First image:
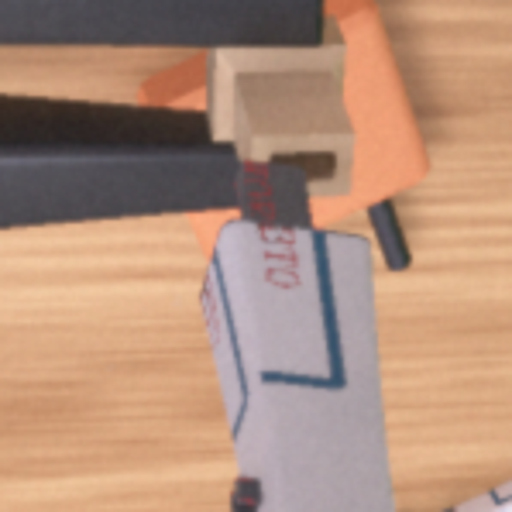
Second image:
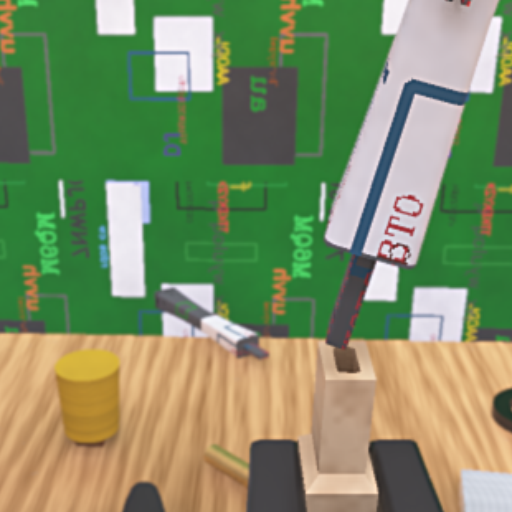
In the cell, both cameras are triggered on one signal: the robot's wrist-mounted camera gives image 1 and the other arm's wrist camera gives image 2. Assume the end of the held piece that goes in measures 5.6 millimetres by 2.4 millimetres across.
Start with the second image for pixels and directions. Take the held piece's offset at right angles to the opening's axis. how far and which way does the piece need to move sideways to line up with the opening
1.2 mm right
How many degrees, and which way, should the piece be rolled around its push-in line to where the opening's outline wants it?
11° counterclockwise.
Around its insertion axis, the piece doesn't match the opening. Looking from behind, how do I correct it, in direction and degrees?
Counter-clockwise by 11°
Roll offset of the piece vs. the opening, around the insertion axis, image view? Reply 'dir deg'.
cw 11
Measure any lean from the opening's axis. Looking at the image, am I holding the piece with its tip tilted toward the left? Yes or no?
Yes
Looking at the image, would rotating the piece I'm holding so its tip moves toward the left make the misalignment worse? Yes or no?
Yes
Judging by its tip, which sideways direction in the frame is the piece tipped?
Left
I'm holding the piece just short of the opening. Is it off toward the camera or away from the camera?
It's off toward the camera.
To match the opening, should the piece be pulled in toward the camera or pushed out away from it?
Pushed out
